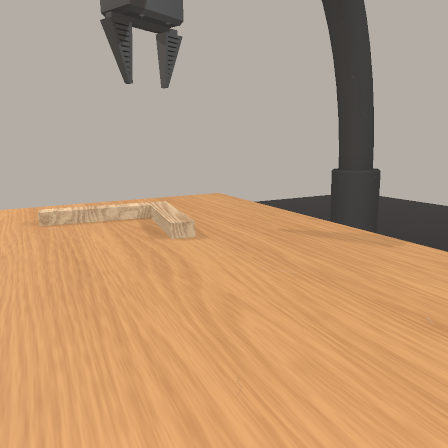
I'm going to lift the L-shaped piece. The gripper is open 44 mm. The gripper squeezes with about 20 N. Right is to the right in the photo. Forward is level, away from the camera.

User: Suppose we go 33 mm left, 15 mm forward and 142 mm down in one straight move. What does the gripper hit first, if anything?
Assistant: The L-shaped piece
